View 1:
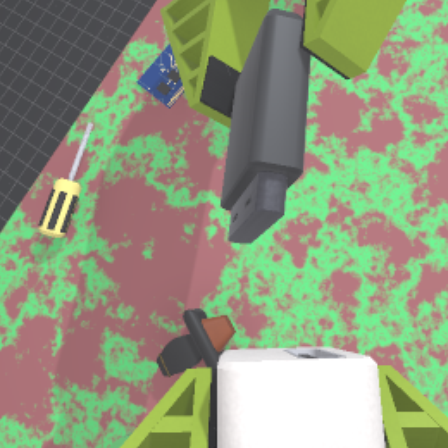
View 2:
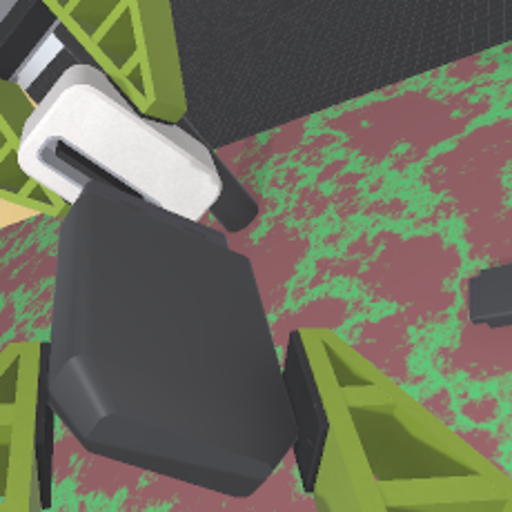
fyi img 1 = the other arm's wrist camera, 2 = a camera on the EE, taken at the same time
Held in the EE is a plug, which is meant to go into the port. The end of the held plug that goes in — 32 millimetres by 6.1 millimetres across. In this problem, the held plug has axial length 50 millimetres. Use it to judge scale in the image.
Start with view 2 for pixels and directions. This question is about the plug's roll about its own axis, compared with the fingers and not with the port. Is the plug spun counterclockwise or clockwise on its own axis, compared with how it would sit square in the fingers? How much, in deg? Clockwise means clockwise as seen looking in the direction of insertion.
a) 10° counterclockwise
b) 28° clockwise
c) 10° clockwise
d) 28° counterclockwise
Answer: b

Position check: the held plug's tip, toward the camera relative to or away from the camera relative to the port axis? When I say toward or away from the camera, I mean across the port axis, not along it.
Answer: toward

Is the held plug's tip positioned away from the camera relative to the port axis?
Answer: no

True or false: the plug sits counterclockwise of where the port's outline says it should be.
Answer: True.

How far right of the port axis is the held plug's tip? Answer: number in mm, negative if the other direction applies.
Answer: +11

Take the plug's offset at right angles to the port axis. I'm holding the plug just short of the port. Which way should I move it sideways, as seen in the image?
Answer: Left.

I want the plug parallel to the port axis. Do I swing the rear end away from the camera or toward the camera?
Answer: toward

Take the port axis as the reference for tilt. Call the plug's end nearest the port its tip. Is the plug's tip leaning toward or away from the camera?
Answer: It's leaning toward the camera.

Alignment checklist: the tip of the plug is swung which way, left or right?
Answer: right

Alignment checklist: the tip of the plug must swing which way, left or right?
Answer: left
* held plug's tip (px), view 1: (252, 229)
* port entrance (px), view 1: (310, 353)
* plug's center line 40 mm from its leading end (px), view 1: (268, 73)
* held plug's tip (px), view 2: (154, 217)
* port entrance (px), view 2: (101, 183)
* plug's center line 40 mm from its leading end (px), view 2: (172, 393)
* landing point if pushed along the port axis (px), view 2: (144, 161)
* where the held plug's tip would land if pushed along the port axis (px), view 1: (255, 353)
